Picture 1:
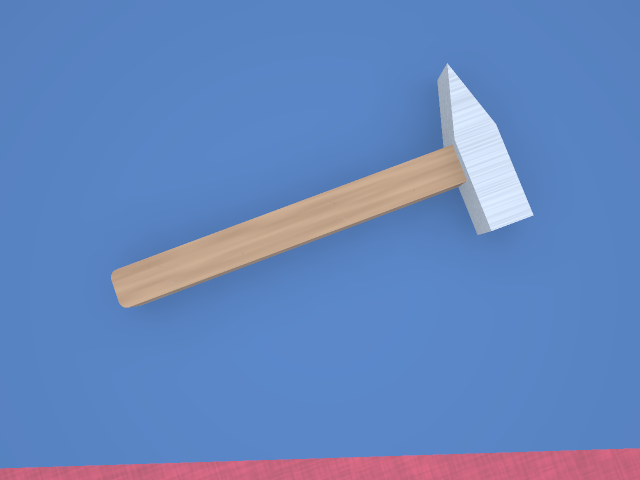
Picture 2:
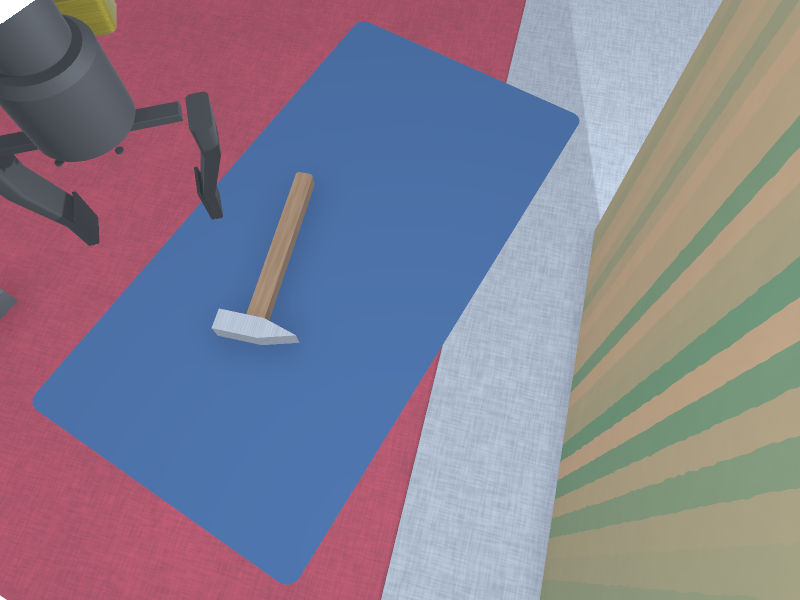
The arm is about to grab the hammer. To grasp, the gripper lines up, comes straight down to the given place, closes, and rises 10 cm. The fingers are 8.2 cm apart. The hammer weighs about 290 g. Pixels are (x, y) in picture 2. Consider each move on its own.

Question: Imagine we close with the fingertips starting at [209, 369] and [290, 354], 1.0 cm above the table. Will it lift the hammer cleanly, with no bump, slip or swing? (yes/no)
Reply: no

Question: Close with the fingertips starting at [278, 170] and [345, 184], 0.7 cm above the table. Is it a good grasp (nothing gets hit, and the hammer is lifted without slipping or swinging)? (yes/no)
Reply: no

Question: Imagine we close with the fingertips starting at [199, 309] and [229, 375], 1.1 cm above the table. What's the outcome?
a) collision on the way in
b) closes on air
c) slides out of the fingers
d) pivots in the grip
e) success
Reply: c
